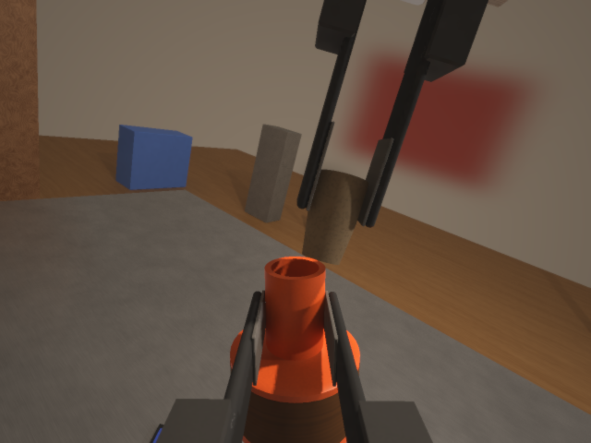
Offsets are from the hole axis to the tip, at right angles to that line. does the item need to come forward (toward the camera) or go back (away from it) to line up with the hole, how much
back, 3.2 mm
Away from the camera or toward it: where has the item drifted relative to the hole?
Toward it
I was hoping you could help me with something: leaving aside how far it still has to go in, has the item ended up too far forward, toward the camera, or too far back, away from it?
forward
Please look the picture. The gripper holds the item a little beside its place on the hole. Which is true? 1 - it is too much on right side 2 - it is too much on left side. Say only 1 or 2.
1
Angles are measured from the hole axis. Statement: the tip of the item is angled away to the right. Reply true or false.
false
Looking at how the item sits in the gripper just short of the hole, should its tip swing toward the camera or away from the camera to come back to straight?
Its tip should swing 14° away from the camera.
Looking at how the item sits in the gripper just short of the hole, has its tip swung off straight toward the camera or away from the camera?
Its tip has swung 14° toward the camera.
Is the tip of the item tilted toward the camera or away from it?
toward
